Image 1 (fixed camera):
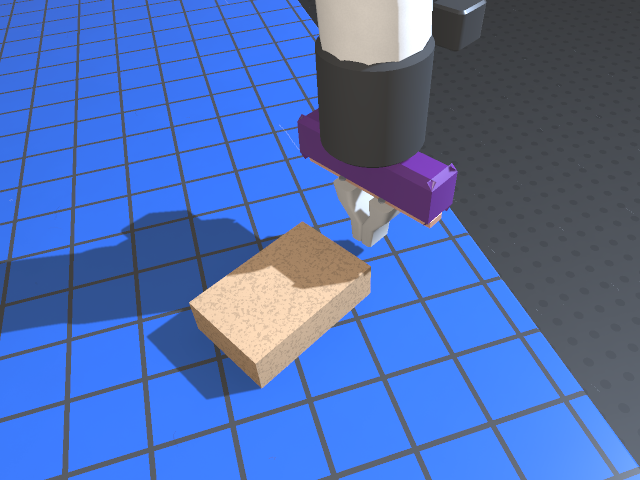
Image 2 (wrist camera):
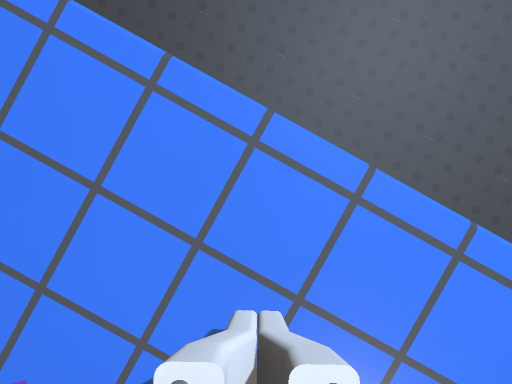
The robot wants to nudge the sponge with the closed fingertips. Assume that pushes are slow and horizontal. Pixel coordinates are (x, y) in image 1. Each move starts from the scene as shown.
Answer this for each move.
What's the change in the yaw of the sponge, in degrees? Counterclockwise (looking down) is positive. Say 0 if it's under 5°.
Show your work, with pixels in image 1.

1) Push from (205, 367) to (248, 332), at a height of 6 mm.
Center of mass: (283, 297)
Looking along the push, its line passes 1 mm left of the center of mass.
That leaves almost no lever to turn it.
Answer: 0

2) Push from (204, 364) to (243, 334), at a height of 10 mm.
Center of mass: (283, 297)
The line of the push goes through the center of mass.
That leaves almost no lever to turn it.
Answer: 0

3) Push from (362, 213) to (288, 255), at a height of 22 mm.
Center of mass: (283, 297)
Looking along the push, its line passes 23 mm right of the center of mass.
Pushing on the right turns it counterclockwise.
Answer: 11
